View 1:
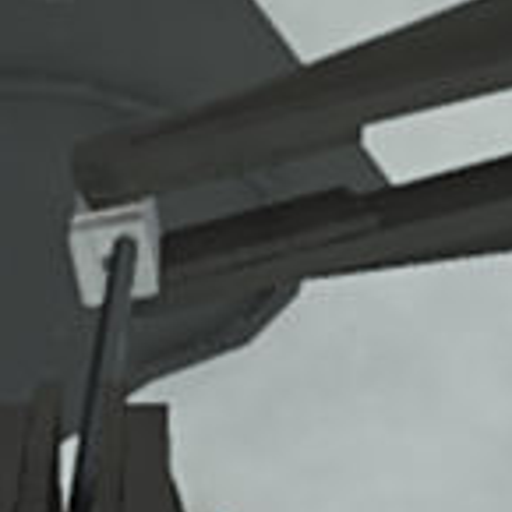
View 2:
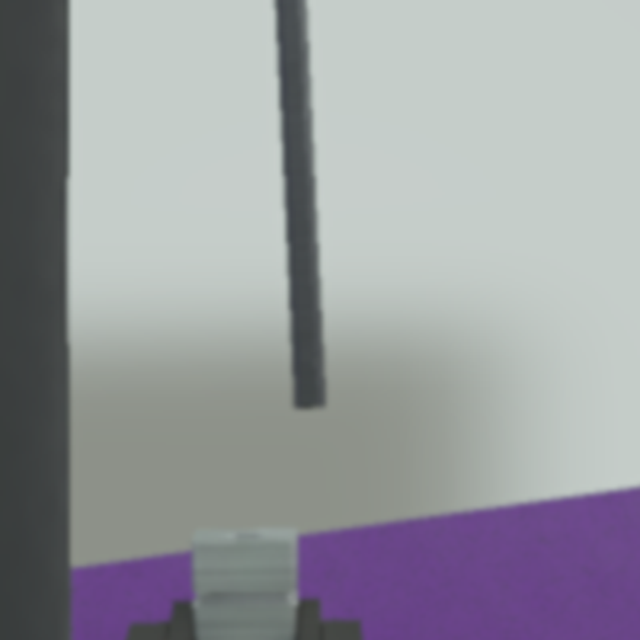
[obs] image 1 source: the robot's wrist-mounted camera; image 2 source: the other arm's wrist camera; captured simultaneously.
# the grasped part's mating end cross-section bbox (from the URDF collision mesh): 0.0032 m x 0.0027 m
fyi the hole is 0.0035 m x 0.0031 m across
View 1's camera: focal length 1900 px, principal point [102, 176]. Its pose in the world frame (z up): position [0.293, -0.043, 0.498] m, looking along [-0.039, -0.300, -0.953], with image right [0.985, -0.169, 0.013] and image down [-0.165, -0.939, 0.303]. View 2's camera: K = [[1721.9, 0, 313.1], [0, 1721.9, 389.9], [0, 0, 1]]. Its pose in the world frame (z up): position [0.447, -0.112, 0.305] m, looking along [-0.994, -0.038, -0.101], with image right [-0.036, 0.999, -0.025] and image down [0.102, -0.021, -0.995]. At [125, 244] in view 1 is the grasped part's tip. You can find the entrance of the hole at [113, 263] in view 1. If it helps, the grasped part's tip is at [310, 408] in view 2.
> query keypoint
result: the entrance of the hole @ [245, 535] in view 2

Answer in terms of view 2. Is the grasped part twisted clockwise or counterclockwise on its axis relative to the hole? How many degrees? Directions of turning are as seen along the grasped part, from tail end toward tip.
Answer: Hard to tell from this view: somewhere between 22° clockwise and 11° counterclockwise. A closer look or another angle would help.

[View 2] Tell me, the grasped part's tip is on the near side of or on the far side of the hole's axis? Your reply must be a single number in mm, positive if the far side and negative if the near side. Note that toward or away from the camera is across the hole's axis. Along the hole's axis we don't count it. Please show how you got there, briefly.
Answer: View 2: tip at [310, 408], hole at [245, 535]
View 1: tip at [125, 244], hole at [113, 263]
Let g be the gap along the axis, d the offset away from view 2's camera, and s the offset to the right in view 2
s ≈ 6.4 mm
In view 2 it looks 11.8 mm out along the axis: 0.99 g + 0.13 d = 11.8
In view 1 it looks 1.2 mm across the axis (right is positive): -0.94 d - 0.33 s = 1.2
Solving: g = 12.4 mm, d = -3.5 mm
Final answer: -3.5

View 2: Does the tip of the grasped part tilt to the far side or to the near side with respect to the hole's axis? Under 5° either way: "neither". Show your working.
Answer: If it were straight, the grasped part would be seen about 87° from end-on
It's seen about 89° from end-on
Its tail end leans 89 - 87 = 2° to the far side, so its tip points to the near side
Final answer: neither

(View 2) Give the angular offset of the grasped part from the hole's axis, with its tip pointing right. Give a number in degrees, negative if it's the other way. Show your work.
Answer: Tip at [310, 408]
30 mm back along its center line: [295, 90]
If it were straight, that would be at [305, 88]
The difference has a component of 10.5 px left
At about 10.65 px/mm, that's 10.5 / 10.65 = 1.0 mm
Its tail end leans asin(1.0 / 30) = 2° that way, so its tip points right
Final answer: 2

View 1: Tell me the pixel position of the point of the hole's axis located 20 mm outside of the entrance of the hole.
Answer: [106, 324]

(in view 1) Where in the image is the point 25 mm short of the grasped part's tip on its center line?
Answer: [111, 333]

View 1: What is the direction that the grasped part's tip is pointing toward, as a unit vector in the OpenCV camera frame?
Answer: [0.07, -0.34, 0.94]

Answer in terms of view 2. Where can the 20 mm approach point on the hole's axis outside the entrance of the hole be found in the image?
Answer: [242, 327]

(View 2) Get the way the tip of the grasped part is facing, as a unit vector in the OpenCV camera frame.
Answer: [0.05, 1.00, 0.01]

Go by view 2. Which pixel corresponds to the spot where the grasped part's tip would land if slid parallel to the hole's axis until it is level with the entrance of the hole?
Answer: [312, 538]

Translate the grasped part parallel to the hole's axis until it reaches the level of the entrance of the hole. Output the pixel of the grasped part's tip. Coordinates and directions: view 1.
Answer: [129, 211]

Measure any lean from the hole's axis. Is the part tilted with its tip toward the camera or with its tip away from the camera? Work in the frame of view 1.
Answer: It's tilted 2° with its tip toward the camera.

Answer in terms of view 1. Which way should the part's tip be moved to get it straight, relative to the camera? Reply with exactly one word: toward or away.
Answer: away
